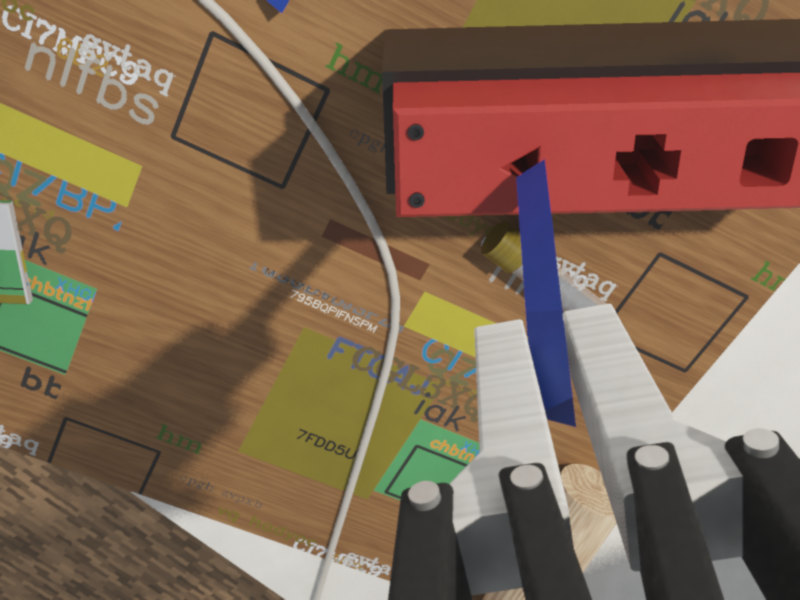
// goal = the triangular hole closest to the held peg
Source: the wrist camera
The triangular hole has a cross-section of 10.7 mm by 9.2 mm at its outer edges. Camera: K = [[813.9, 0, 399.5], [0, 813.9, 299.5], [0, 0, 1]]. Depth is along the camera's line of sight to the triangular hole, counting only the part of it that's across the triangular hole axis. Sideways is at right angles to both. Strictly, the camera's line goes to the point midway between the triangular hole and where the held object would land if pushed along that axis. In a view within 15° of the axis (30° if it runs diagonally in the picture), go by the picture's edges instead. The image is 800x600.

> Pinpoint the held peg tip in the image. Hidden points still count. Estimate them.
[536, 174]
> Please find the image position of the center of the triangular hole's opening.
[525, 168]
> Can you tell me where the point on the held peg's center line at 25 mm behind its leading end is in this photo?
[542, 238]
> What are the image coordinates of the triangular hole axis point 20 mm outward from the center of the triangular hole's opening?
[537, 199]
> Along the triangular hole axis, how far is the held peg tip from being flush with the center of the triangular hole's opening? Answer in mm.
5 mm
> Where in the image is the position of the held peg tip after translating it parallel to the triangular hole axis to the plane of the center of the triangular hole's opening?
[533, 168]
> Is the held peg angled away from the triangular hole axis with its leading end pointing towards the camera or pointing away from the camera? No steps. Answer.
towards
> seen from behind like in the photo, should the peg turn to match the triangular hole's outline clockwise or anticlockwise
clockwise
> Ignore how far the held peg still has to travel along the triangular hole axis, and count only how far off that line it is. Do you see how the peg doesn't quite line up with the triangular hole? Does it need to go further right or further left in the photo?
It needs to go further left.
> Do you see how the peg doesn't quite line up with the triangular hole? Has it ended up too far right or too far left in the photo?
It's ended up too far right.
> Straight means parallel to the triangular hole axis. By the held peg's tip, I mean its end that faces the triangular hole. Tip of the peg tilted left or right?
Right
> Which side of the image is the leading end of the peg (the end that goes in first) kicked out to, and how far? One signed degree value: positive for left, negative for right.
-9°
